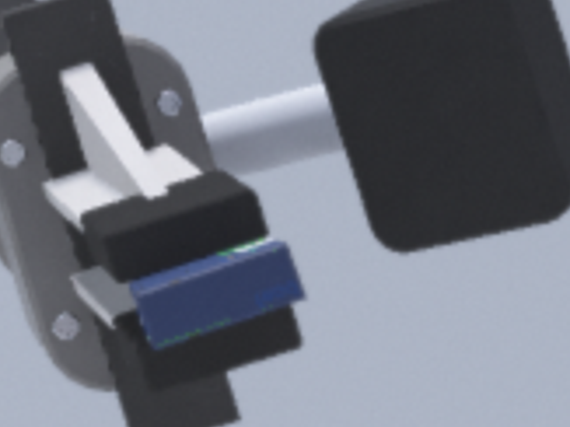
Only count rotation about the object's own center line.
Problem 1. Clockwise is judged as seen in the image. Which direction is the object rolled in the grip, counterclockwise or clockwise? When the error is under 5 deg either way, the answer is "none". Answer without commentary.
none

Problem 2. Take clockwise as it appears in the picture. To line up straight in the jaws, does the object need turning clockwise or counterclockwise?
clockwise

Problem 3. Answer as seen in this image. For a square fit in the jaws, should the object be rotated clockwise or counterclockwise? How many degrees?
clockwise, 2 deg

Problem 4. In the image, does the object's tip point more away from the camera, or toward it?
toward
